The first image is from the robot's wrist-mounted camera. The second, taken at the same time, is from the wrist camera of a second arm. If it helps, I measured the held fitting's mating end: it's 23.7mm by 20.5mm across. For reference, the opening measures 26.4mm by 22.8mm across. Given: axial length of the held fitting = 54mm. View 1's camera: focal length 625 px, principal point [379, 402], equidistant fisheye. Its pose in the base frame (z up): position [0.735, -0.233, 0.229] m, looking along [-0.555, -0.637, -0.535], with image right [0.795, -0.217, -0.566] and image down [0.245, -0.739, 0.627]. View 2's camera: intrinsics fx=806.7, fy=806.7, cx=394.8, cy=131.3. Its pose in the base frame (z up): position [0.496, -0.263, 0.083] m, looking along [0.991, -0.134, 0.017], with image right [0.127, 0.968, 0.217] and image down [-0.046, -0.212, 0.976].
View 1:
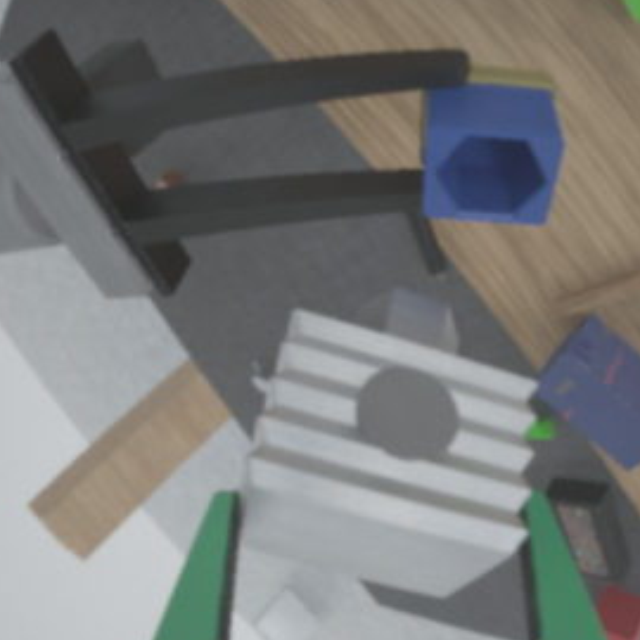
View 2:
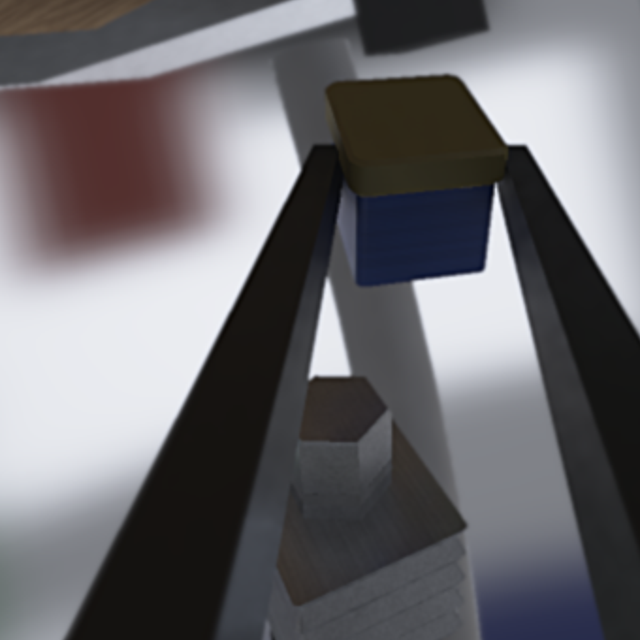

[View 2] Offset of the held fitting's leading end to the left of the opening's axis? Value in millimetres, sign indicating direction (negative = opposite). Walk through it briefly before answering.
Tip at [334, 406], opening at [405, 233]
Gap along the axis ≈ 29.5 mm
Pushed straight in, it lands at [334, 298]
Its miss has a component of 68.1 px to the left
Scale that way ≈ 4.93 px/mm
Offset = 68.1 / 4.93 = 13.8 mm
Answer: 13.8
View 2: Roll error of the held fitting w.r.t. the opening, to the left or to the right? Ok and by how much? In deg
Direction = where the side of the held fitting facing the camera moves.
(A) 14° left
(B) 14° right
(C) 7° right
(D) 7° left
B
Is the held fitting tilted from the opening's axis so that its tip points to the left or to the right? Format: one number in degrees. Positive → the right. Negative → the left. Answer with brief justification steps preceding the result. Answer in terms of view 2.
Tip at [334, 406]
50 mm back along its center line: [342, 574]
If it were straight, that would be at [334, 553]
The difference has a component of 8.9 px to the right
At about 4.23 px/mm, that's 8.9 / 4.23 = 2.1 mm
Its tail end leans asin(2.1 / 50) = 2° that way, so its tip points to the left
Answer: -2
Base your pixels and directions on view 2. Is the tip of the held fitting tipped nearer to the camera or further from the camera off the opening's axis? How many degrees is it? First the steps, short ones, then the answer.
Tip at [334, 406]
50 mm back along its center line: [342, 574]
If it were straight, that would be at [334, 553]
The difference has a component of 21.9 px nearer to the camera
At about 4.06 px/mm, that's 21.9 / 4.06 = 5.4 mm
Its tail end leans asin(5.4 / 50) = 6° that way, so its tip points further from the camera
Answer: further, 6°
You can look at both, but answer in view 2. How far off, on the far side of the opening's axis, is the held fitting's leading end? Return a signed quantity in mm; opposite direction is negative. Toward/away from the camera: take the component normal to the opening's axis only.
-21.2
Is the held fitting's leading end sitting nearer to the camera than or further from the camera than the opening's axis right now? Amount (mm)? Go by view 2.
nearer, 21.2 mm
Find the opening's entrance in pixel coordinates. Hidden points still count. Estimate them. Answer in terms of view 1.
[491, 179]
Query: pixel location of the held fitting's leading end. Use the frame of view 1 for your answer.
[409, 321]
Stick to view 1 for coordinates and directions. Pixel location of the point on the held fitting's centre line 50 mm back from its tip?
[366, 531]
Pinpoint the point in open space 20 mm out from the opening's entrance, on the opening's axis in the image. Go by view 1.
[496, 237]
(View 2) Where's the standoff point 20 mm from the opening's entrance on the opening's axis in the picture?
[401, 305]
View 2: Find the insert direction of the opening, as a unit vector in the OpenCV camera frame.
[0.04, -0.87, -0.49]
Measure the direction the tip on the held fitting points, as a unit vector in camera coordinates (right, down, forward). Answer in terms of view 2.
[0.00, -0.92, -0.40]
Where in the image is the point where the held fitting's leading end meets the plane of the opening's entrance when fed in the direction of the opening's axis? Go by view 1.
[413, 230]
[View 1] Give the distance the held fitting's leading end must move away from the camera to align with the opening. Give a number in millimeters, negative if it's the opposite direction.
-16.5
